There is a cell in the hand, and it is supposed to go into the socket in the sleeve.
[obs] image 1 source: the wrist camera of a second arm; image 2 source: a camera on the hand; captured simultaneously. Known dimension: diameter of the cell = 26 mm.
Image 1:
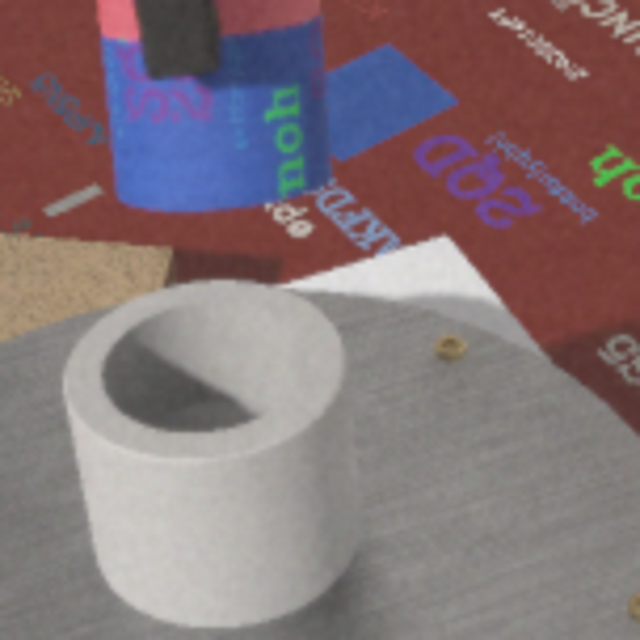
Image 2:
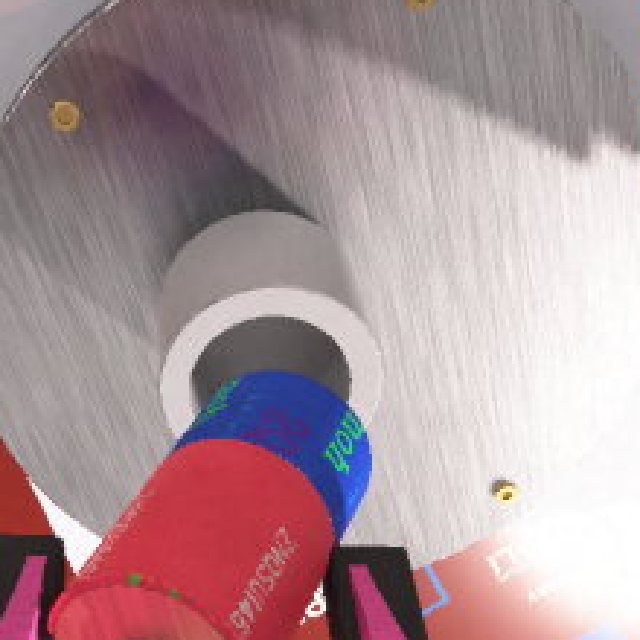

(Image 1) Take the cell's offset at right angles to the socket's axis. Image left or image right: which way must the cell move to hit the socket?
Image left
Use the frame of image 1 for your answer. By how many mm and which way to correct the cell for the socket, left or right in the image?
5.4 mm left
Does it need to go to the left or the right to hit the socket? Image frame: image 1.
left
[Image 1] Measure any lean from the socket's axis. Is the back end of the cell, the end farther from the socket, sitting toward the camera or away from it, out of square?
Away from it
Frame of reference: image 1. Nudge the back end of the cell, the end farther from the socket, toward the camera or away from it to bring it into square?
Toward the camera
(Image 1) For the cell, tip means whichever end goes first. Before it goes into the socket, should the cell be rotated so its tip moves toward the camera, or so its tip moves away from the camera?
It should be rotated so its tip moves away from the camera.
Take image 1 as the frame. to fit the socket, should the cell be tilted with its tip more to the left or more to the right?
right
